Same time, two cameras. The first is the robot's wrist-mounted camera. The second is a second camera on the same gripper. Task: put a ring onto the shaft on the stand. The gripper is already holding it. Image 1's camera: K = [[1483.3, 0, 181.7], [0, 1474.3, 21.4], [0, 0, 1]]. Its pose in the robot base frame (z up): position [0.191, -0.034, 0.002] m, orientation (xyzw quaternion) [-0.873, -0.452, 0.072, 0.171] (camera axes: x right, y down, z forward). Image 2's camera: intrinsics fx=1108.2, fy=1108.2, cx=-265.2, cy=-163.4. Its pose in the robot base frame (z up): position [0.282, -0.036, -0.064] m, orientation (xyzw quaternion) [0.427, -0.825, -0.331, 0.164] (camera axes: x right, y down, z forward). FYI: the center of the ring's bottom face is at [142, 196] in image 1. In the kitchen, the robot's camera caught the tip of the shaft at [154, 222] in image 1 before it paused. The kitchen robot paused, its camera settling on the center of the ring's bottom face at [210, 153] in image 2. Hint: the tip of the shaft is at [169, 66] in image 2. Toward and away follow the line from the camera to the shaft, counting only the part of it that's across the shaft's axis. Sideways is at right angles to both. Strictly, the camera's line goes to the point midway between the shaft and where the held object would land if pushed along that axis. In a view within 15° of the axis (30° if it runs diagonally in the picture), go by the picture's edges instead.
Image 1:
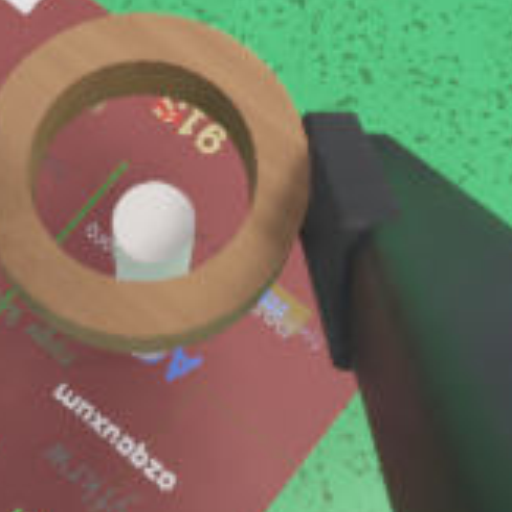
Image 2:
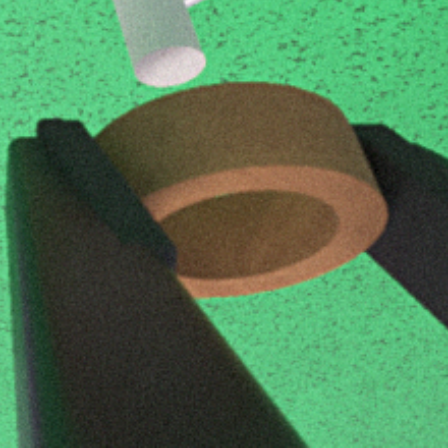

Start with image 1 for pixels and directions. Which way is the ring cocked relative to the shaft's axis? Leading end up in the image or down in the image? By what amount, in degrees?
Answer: 0 degrees
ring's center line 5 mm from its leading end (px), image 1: [142, 182]
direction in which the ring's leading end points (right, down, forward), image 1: [-0.03, 0.36, 0.93]
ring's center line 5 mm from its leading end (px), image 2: [225, 196]
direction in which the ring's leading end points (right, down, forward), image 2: [0.01, -0.69, 0.73]
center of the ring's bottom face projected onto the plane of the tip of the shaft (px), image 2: [181, 64]
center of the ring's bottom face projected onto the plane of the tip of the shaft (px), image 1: [141, 226]
